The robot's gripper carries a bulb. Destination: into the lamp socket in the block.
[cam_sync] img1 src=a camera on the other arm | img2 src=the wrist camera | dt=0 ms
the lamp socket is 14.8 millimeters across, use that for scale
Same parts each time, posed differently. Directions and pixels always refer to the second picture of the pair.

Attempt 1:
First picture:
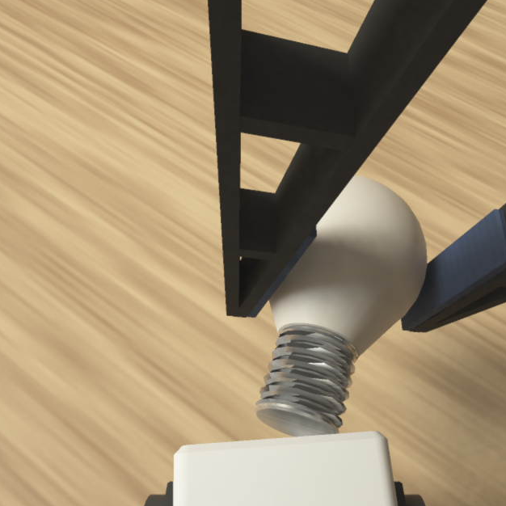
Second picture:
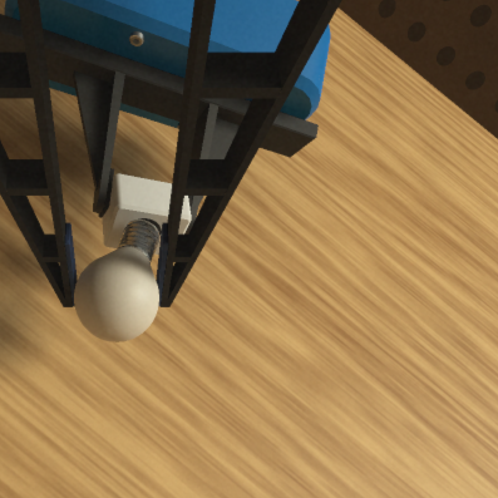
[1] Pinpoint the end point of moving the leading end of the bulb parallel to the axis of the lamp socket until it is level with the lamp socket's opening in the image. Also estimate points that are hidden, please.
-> (142, 227)

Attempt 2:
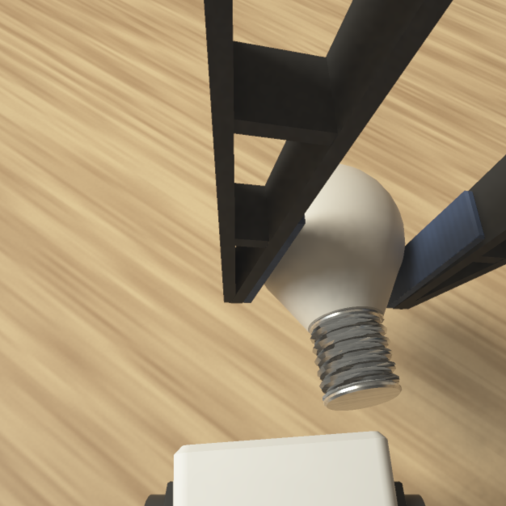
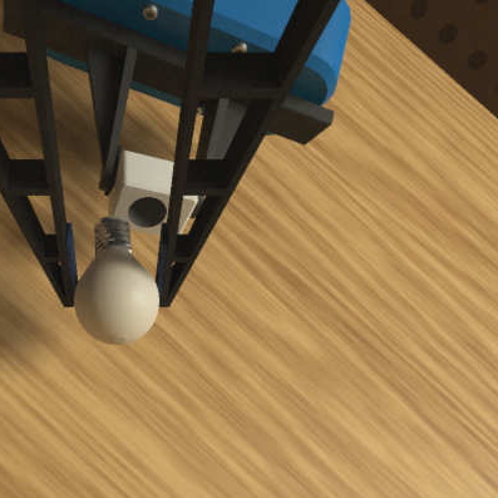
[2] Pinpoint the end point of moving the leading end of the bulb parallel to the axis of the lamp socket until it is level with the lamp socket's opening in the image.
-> (111, 213)
